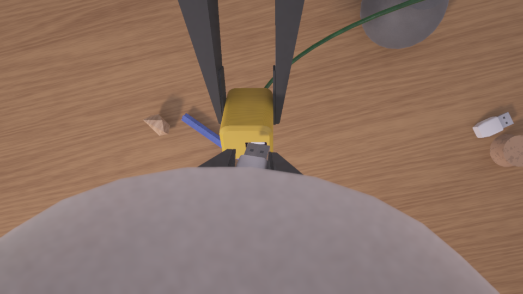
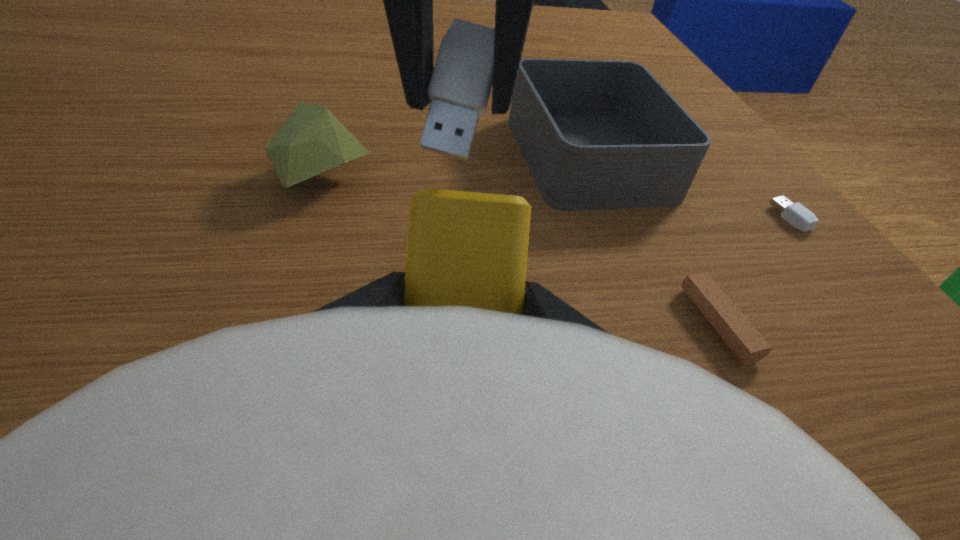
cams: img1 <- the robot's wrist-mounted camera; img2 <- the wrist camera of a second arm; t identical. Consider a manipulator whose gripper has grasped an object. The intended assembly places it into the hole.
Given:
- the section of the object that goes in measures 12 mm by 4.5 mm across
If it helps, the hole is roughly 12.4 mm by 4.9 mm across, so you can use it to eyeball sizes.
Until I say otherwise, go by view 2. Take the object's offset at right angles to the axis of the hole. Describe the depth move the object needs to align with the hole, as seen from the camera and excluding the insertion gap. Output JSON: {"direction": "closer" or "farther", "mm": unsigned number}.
{"direction": "farther", "mm": 7.4}

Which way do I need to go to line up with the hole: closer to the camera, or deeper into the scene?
Deeper into the scene.

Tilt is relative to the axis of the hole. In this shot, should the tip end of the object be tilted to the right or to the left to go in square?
It should be tilted to the right.

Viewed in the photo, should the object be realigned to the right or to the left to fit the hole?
Right

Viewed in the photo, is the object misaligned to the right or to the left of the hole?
Left

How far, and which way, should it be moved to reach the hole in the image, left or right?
2.7 mm right
